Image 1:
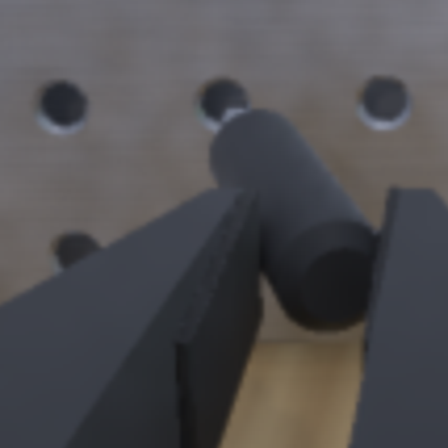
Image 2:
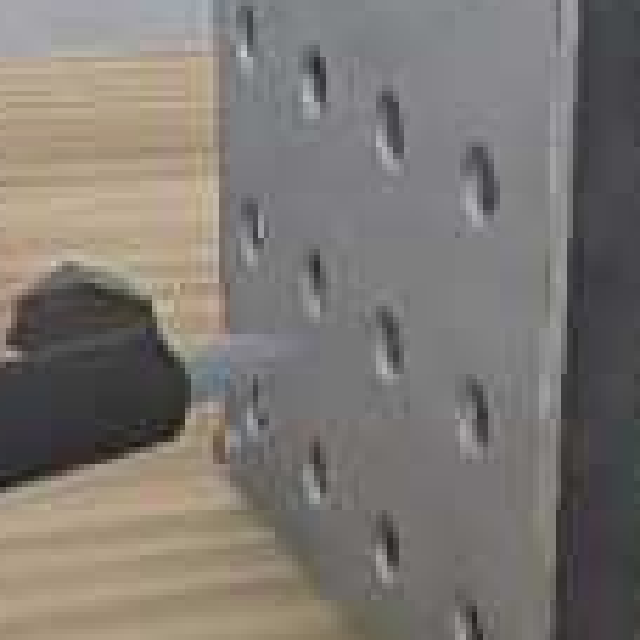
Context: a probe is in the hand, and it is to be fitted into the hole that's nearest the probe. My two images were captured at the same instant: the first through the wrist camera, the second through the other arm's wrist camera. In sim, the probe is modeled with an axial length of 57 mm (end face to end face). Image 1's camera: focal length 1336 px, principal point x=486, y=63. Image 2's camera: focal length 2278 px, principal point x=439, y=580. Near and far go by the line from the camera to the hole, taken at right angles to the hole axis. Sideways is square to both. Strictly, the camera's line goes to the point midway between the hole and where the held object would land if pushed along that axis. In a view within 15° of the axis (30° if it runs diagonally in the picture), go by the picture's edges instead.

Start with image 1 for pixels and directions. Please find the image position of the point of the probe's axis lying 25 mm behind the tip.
x=268, y=173

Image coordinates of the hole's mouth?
x=222, y=105

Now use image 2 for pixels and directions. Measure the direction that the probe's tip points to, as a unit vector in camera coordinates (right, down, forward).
[0.74, -0.27, 0.62]

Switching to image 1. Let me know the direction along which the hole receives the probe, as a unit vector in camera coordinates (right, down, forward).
[-0.01, -0.26, 0.97]

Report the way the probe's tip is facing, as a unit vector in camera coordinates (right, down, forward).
[-0.35, -0.24, 0.90]

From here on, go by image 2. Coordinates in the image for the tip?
x=299, y=345

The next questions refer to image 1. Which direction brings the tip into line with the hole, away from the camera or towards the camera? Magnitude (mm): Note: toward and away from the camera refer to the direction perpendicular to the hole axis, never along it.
3 mm away

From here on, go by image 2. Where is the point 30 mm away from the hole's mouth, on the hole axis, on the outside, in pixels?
x=102, y=378

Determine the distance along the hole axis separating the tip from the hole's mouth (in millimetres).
11

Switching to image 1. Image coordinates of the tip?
x=229, y=112

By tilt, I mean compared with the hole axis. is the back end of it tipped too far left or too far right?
right

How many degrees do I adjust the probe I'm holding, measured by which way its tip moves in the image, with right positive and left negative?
17°

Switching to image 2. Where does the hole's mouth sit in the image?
x=386, y=345

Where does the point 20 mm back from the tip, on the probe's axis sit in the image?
x=134, y=390

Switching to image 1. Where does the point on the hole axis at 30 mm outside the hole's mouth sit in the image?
x=176, y=179

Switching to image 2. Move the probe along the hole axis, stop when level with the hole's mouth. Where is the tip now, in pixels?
x=397, y=334

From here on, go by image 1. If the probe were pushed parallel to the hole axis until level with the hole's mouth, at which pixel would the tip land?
x=242, y=90

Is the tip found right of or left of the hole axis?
right

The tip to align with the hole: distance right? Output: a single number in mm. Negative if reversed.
-1

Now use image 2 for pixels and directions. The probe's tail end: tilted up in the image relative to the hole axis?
no

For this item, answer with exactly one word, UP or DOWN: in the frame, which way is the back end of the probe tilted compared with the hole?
DOWN
